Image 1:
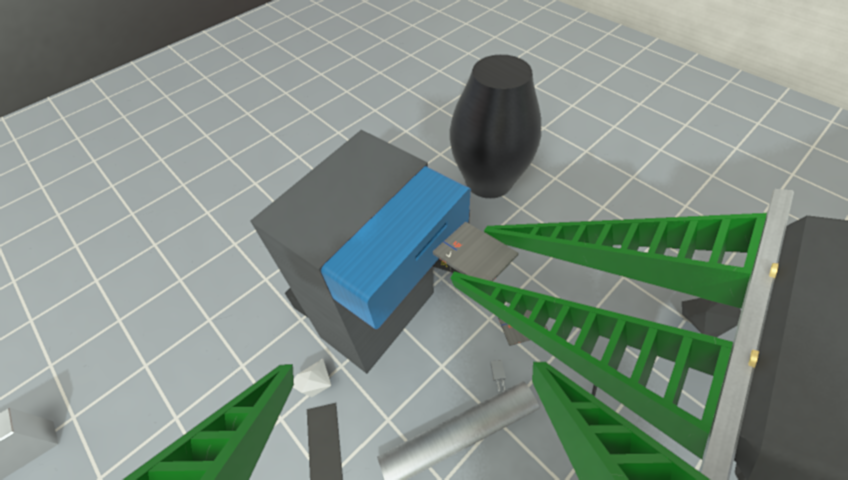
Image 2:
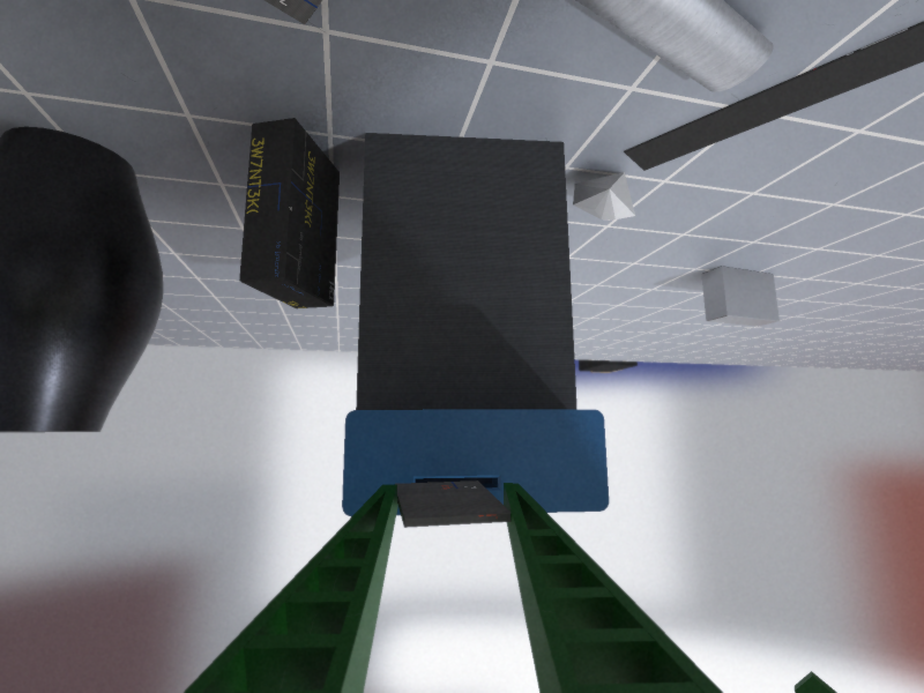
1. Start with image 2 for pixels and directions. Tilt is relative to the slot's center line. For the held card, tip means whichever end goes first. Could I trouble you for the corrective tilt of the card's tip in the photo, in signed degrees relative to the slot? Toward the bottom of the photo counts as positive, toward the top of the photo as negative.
+7°
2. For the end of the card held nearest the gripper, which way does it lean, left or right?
right
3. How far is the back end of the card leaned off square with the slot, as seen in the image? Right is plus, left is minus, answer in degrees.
7°
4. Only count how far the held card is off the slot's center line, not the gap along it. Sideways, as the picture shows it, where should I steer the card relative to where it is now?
Further right
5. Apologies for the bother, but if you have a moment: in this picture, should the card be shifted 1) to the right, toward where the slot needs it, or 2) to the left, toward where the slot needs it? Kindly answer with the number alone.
1
